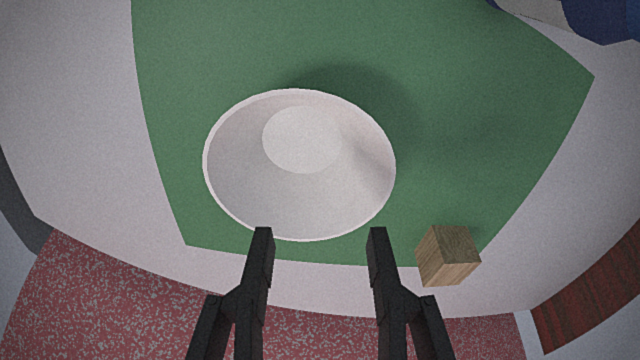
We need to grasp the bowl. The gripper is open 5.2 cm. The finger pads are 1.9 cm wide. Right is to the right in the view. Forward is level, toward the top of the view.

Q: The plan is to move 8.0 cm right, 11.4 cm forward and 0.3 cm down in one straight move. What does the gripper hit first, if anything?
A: Nothing

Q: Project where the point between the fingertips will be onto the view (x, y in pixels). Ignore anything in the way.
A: (525, 36)

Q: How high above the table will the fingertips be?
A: 11.1 cm

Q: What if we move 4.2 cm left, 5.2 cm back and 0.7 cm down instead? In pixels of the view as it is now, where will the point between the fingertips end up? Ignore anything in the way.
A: (263, 270)

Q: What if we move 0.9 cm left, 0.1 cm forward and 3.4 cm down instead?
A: (306, 194)
